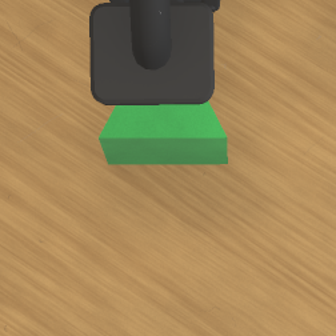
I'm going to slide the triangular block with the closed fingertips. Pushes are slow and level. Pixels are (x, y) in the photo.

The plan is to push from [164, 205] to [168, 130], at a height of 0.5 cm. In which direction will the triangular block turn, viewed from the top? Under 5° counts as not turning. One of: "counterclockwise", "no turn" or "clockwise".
no turn
